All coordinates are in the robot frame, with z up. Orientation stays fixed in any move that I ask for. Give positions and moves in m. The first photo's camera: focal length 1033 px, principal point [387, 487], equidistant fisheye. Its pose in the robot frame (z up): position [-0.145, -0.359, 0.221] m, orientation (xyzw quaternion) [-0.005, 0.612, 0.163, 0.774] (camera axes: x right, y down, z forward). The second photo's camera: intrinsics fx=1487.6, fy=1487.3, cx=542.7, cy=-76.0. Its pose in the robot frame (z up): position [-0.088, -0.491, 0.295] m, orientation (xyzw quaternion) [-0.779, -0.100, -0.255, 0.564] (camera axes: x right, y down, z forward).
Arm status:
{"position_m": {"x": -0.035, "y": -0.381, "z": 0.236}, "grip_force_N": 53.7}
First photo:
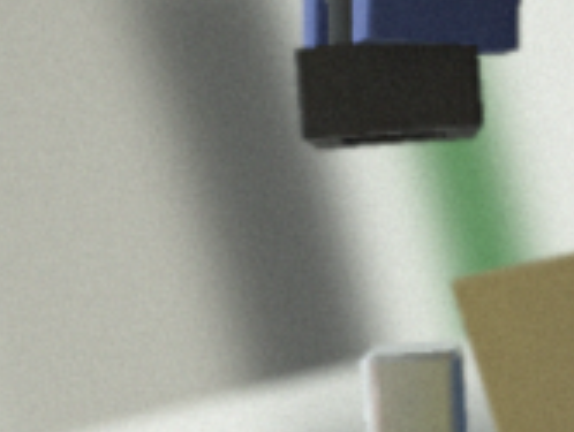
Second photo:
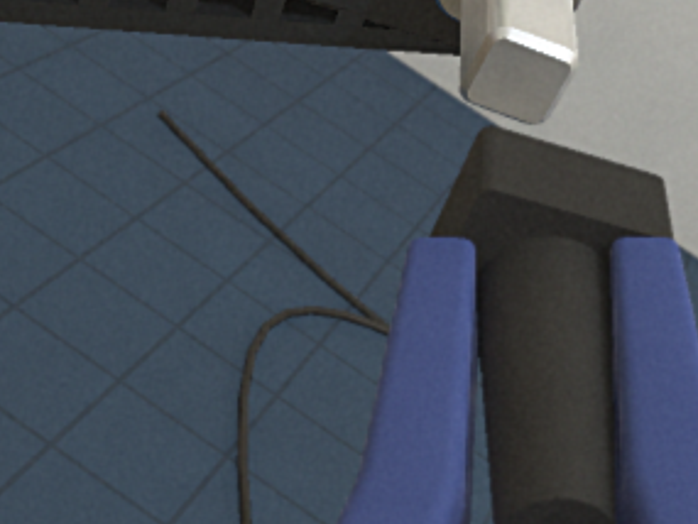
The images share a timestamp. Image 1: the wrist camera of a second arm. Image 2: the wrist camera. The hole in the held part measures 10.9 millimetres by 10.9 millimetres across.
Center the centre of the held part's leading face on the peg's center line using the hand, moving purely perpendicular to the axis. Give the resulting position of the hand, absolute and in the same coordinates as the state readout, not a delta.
{"x": -0.036, "y": -0.381, "z": 0.235}
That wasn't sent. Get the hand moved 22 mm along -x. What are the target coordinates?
{"x": -0.057, "y": -0.381, "z": 0.236}
